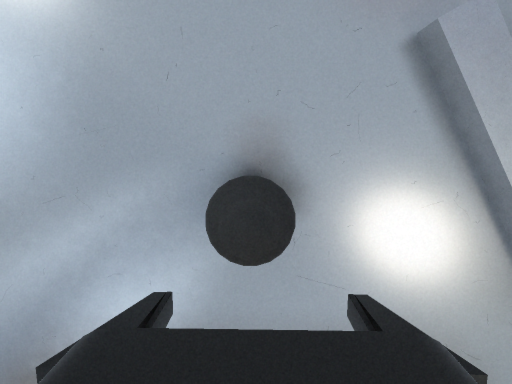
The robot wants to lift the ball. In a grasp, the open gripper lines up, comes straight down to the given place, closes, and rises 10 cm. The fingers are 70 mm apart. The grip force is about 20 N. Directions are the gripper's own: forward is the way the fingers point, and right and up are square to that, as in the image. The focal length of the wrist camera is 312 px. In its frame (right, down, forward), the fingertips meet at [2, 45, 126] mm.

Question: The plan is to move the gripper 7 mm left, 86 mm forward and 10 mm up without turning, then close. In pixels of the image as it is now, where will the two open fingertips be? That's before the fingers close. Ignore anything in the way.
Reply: [197, 223] and [302, 224]

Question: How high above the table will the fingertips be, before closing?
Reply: 25 mm

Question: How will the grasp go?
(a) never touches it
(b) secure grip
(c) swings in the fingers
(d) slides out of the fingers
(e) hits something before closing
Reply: b

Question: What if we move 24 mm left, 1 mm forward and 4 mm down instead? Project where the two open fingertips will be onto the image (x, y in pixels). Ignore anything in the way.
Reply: [116, 309] and [286, 311]

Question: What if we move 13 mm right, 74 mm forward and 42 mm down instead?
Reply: [226, 305] and [333, 306]

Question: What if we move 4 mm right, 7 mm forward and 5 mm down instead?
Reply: [187, 306] and [351, 308]
